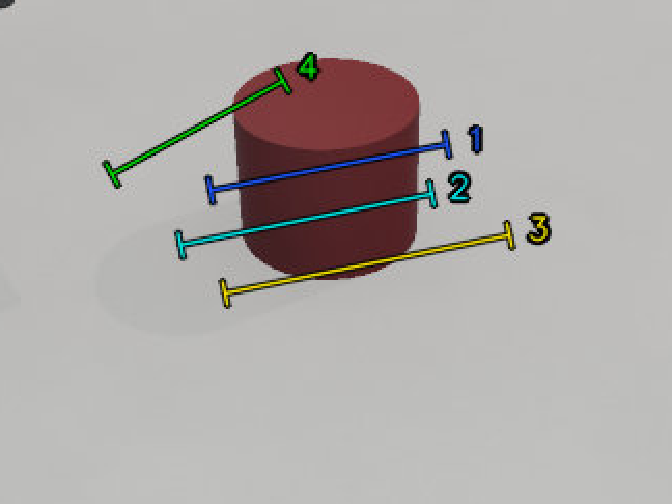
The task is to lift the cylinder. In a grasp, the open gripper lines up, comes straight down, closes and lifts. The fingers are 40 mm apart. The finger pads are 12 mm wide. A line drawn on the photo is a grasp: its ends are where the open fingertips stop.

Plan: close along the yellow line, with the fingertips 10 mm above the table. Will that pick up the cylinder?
No.
